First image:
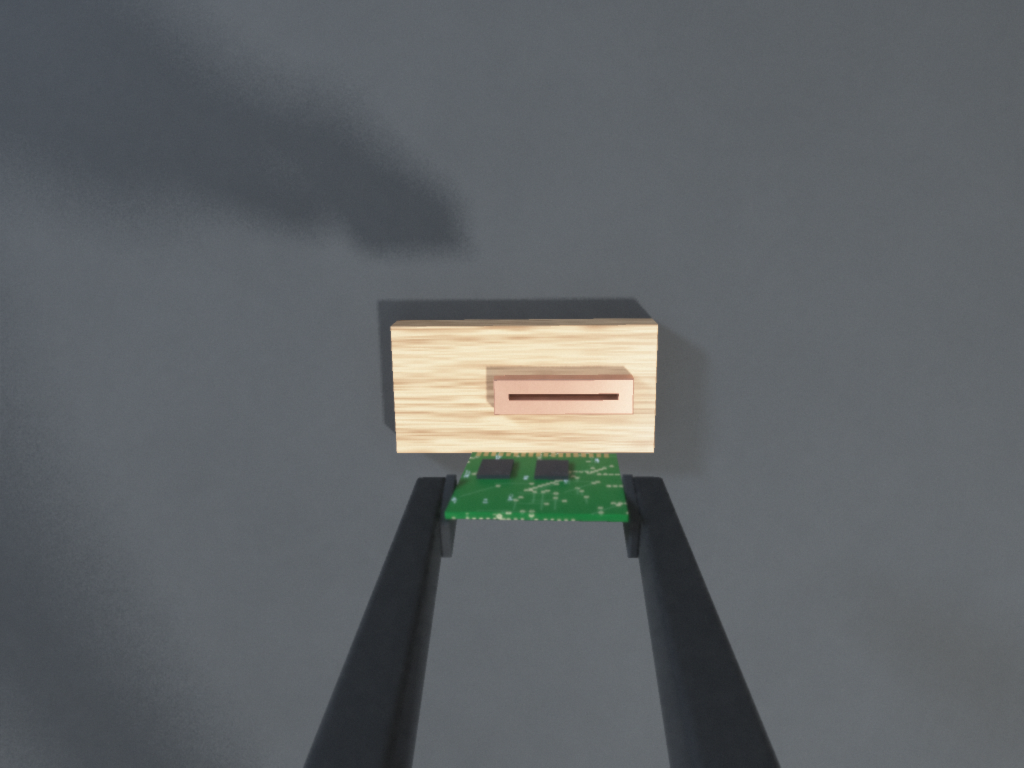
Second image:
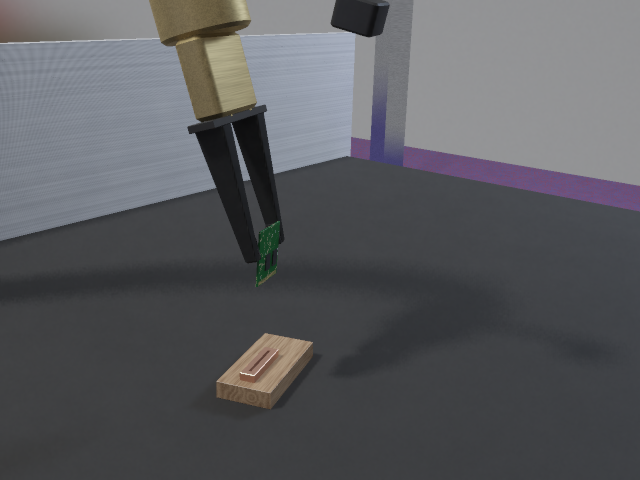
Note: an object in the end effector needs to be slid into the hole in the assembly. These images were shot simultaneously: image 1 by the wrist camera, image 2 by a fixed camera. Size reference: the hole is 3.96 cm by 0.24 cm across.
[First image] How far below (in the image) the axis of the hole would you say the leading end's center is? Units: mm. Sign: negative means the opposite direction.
-2

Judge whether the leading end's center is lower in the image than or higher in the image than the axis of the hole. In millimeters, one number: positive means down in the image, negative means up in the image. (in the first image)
-2

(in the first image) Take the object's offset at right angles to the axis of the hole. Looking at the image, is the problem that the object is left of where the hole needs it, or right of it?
It's left of it.

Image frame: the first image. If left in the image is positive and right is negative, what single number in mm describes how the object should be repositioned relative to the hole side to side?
-8 mm

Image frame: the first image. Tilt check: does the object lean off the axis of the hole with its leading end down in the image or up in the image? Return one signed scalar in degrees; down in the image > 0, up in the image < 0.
+2

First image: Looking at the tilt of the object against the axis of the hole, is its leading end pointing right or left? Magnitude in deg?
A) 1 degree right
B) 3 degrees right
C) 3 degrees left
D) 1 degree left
B

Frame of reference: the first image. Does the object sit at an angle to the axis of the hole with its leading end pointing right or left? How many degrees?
right, 3 degrees
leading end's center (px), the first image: (543, 455)
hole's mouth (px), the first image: (563, 397)
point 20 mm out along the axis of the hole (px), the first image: (565, 412)
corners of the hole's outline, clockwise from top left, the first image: (508, 394), (618, 393), (618, 400), (508, 400)
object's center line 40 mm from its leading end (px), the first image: (537, 507)
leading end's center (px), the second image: (266, 279)
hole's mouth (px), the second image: (259, 360)
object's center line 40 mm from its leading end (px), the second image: (269, 233)
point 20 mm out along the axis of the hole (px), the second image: (259, 339)
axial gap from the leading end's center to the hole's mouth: 71 mm
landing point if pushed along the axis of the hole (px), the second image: (266, 357)
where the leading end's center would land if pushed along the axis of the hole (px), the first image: (542, 390)
